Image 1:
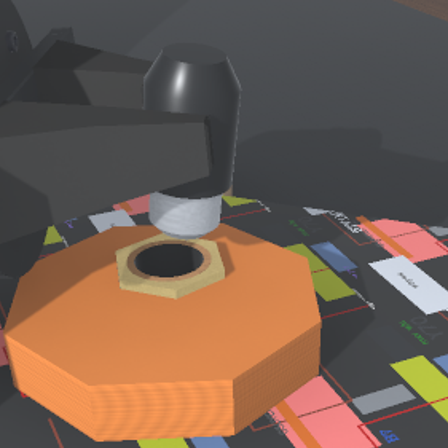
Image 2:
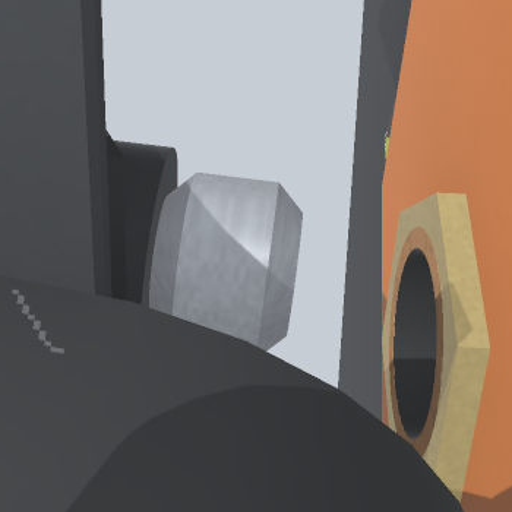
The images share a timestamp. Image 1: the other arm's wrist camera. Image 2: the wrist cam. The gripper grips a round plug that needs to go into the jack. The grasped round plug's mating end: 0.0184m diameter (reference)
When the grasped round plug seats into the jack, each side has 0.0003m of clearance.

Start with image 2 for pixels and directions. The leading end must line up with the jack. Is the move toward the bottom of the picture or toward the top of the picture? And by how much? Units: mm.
Down, 6.3 mm
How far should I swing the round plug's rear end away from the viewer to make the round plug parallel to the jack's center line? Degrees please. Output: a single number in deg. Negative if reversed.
-4
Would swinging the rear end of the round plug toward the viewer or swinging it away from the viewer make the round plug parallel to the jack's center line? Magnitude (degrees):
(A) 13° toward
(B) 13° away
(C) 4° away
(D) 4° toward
D
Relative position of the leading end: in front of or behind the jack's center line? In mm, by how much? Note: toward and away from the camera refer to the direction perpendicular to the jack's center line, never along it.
Behind, 1.3 mm
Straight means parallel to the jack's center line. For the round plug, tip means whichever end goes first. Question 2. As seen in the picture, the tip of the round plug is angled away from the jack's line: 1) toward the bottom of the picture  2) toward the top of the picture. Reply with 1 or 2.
1
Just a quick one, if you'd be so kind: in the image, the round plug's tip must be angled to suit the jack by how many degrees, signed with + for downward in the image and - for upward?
-5°
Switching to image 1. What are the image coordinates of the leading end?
(183,227)
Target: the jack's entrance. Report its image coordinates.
(169,260)
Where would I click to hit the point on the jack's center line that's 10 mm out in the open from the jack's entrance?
(166,226)
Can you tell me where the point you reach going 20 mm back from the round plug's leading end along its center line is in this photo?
(188,155)
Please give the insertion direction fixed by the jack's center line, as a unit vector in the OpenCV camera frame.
[0.00, 0.80, 0.59]
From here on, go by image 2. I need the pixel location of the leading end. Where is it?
(294,274)
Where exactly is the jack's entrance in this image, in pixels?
(413,342)
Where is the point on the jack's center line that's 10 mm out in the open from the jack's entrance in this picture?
(312,337)
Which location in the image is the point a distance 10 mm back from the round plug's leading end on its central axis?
(197,261)
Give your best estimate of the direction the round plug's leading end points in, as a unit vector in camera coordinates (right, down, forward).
[0.98, 0.13, -0.15]
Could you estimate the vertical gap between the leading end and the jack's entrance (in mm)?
11.9 mm
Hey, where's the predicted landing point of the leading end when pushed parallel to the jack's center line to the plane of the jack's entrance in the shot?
(412,280)
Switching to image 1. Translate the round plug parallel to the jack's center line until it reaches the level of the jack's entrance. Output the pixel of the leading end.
(186,267)
